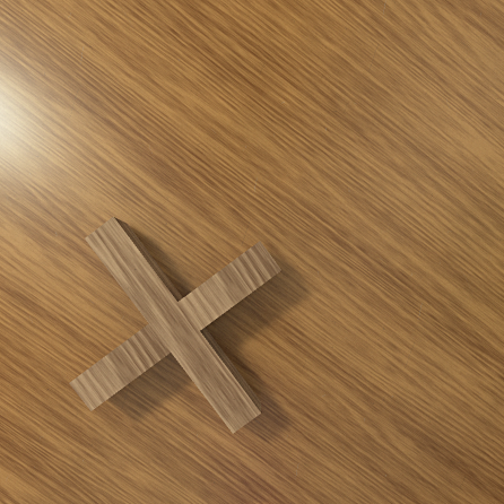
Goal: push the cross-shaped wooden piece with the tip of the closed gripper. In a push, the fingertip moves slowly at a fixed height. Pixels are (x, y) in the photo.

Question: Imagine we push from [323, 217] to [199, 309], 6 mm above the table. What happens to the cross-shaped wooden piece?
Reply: It slides along with almost no turn.

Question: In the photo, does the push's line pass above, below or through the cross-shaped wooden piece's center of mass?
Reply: Through it

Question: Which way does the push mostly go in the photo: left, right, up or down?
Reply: left
